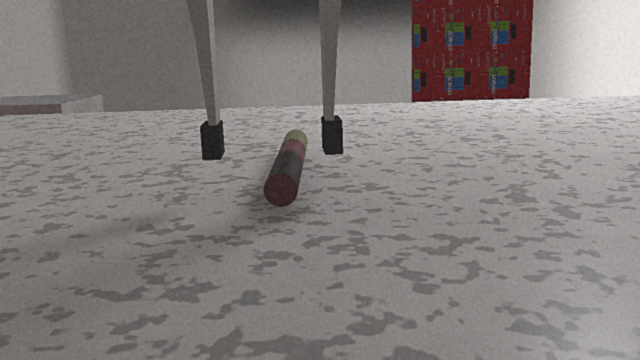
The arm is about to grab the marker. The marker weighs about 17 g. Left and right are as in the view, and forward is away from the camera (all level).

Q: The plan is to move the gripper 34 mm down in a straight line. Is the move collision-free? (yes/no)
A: no
